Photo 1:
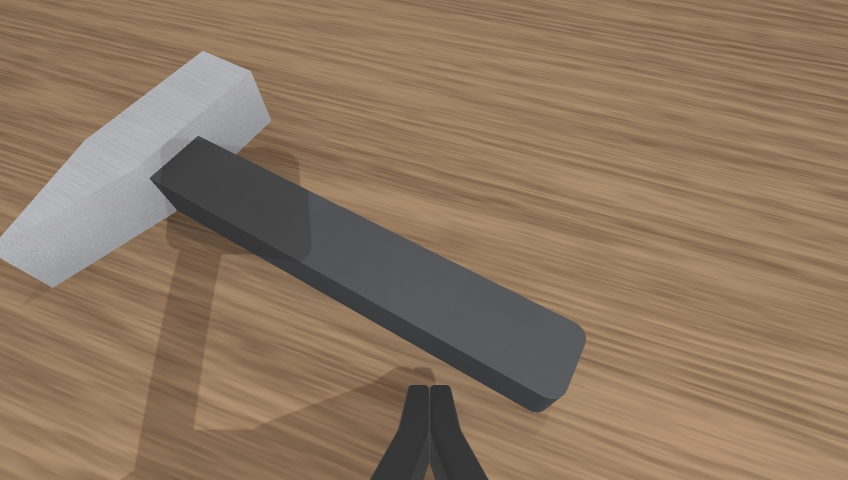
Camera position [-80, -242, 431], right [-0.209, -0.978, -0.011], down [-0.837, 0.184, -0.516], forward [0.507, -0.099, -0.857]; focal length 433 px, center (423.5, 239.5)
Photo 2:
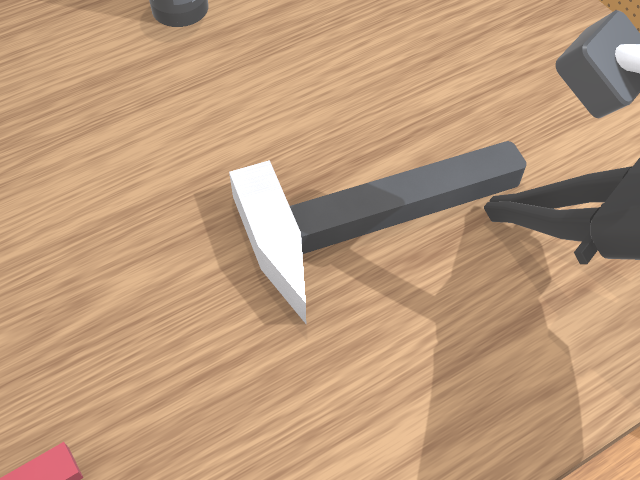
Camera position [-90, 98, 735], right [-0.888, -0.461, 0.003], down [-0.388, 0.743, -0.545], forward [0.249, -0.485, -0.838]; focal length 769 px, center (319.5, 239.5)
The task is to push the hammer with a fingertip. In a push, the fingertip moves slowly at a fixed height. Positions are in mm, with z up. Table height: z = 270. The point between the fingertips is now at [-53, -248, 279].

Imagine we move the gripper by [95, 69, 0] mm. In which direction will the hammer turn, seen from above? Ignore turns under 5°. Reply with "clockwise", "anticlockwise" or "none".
anticlockwise

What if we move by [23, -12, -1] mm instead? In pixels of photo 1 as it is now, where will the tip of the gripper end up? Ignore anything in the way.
[447, 332]

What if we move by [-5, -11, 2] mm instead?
[464, 409]

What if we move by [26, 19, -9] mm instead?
[366, 349]
